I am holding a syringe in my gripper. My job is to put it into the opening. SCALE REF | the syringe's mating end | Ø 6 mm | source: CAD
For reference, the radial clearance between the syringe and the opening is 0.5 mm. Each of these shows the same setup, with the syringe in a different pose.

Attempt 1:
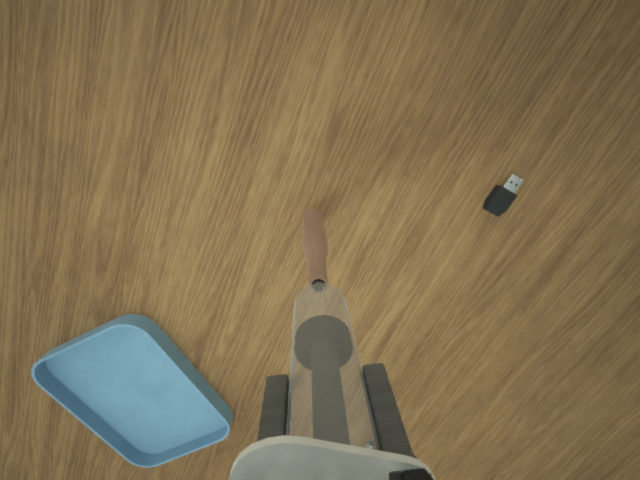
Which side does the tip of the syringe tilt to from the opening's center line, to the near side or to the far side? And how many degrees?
0°

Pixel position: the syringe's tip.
(318, 285)

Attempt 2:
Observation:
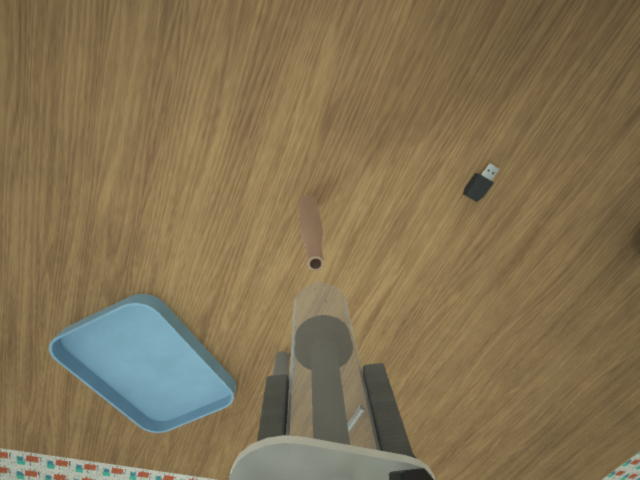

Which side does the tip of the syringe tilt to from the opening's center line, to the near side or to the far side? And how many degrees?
far side, 3°

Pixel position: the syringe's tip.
(318, 285)

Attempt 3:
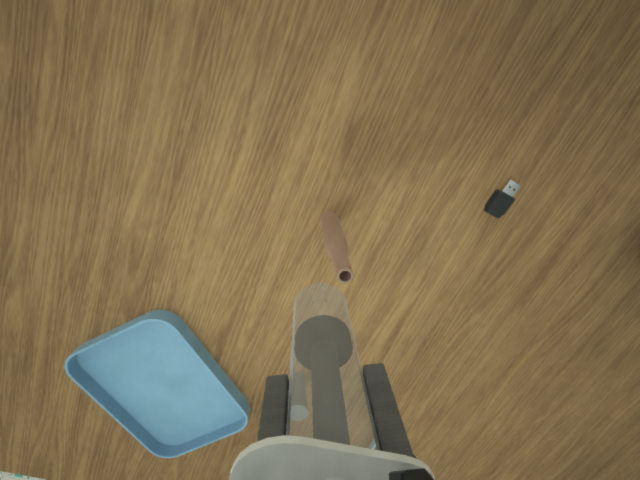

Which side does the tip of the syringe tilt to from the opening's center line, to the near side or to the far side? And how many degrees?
near side, 1°

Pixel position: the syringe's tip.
(318, 285)

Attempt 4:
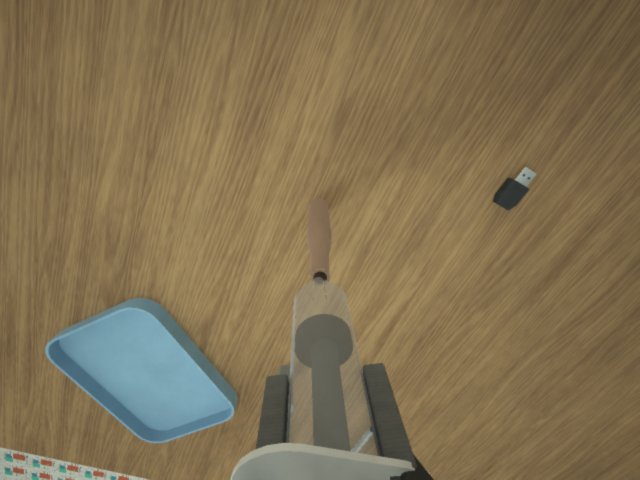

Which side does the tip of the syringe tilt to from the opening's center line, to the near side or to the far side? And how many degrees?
0°

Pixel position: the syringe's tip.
(318, 281)

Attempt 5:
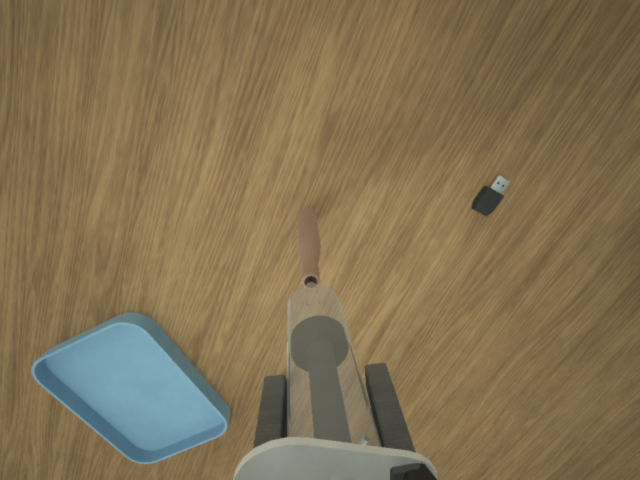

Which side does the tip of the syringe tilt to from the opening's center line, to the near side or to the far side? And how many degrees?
0°

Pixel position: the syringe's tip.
(310, 286)

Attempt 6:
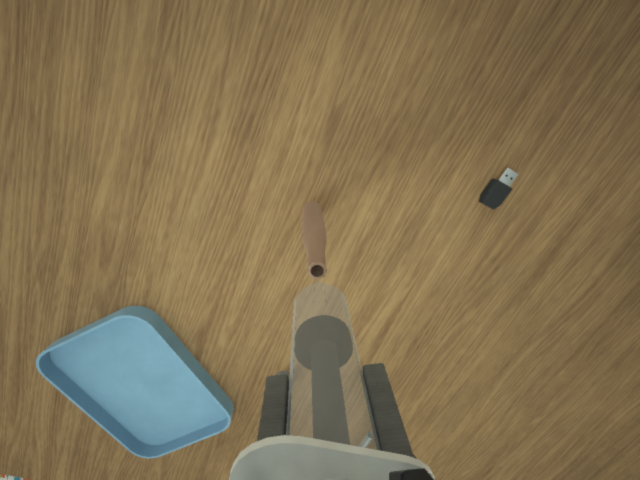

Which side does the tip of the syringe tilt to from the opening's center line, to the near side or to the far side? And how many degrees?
0°

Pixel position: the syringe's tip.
(318, 285)

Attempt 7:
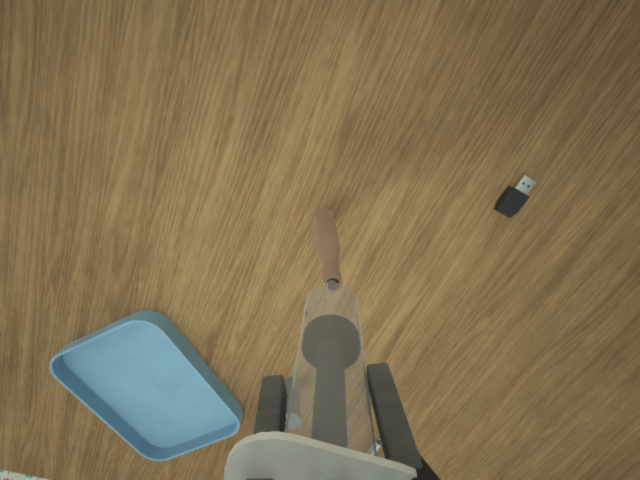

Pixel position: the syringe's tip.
(332, 284)

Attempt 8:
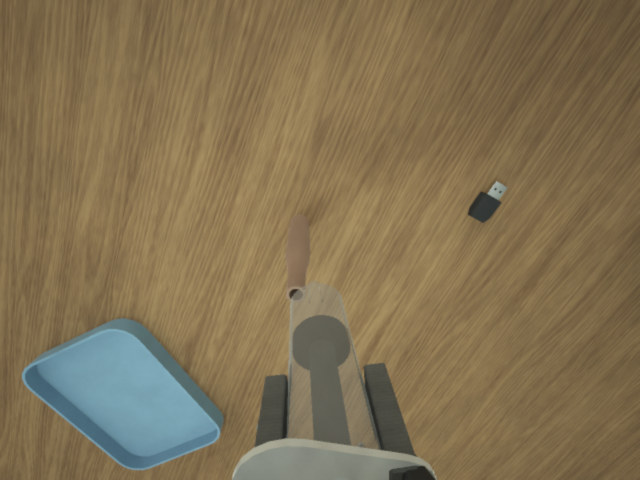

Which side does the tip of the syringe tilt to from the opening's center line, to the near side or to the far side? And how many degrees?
0°

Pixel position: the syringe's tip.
(314, 284)
